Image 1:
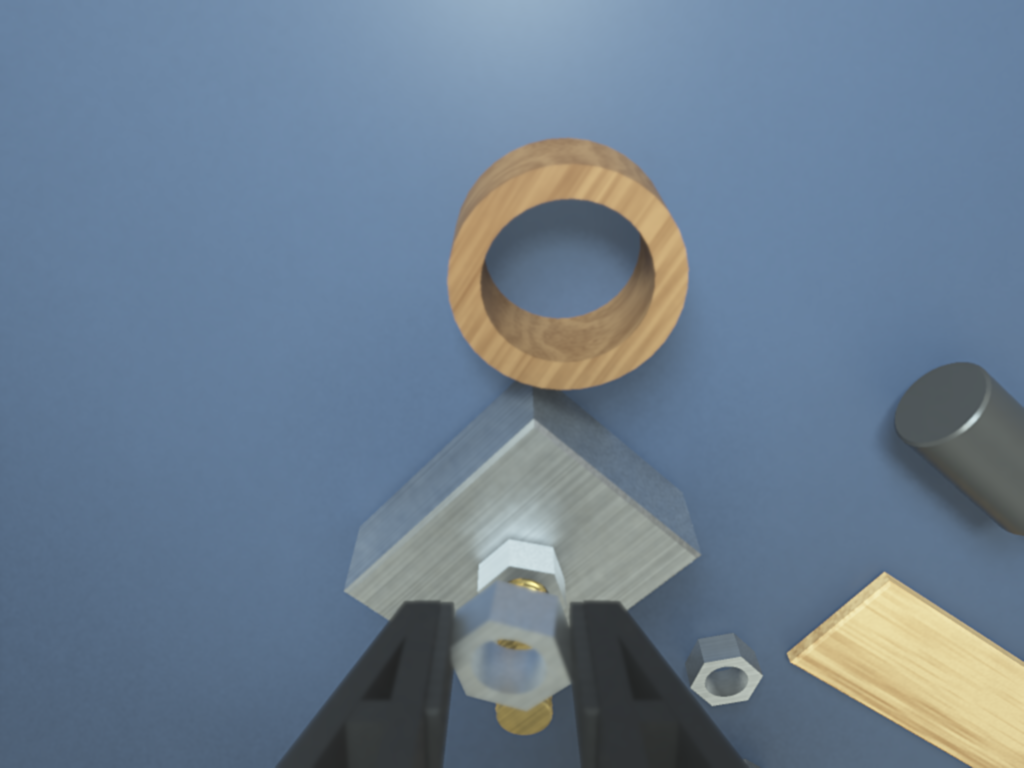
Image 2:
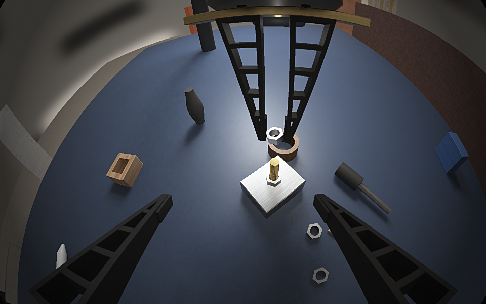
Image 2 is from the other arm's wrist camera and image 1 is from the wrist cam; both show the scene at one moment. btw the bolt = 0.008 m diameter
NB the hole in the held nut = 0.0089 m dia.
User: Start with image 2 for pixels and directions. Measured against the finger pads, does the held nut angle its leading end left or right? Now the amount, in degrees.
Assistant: Unclear from this view: probably between 6° left and 23° right. A closer look or another angle would help.

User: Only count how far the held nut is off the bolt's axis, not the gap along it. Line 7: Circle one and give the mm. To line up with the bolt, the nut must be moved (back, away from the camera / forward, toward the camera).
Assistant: Forward, toward the camera, 20.6 mm

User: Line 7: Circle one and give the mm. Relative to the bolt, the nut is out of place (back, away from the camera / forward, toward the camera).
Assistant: Back, away from the camera, 20.6 mm

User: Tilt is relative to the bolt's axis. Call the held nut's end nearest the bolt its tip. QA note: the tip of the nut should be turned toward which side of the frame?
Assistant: Left

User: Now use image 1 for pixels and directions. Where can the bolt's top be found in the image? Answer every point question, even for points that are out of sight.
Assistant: (524, 717)

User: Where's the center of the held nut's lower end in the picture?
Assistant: (515, 623)

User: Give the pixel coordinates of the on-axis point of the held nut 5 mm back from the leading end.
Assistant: (510, 655)

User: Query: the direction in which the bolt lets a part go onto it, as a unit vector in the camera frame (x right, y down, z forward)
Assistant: [0.00, -0.48, 0.88]

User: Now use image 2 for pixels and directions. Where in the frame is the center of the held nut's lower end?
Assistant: (275, 138)

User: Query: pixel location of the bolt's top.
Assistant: (274, 161)

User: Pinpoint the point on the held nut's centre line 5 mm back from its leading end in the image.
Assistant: (274, 134)

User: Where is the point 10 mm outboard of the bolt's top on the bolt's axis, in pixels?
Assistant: (275, 153)

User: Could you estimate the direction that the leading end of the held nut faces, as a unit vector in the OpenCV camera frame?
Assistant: [0.24, 0.61, 0.76]

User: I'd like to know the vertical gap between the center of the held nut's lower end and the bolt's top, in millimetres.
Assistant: 3.3 mm

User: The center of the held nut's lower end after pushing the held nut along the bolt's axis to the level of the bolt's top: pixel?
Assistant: (275, 141)

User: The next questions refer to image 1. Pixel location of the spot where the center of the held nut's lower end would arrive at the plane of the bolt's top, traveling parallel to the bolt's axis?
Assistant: (515, 604)

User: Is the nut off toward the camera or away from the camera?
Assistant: toward the camera

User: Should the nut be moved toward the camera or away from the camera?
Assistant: away from the camera
